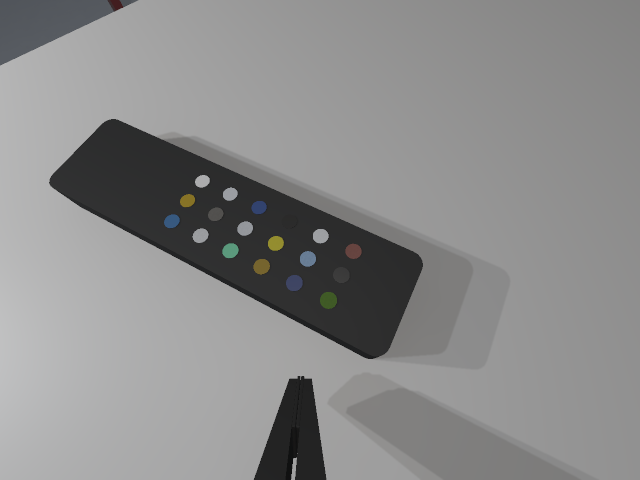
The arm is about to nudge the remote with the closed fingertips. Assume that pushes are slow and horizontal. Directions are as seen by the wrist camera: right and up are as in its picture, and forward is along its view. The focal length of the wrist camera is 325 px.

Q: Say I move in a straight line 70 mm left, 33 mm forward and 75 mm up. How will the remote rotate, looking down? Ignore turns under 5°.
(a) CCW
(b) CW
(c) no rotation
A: b

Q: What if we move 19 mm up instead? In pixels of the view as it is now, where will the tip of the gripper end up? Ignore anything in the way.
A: (301, 341)

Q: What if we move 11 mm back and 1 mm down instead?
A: (299, 406)

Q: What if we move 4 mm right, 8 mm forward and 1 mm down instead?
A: (313, 384)

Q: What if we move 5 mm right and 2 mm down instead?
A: (315, 396)
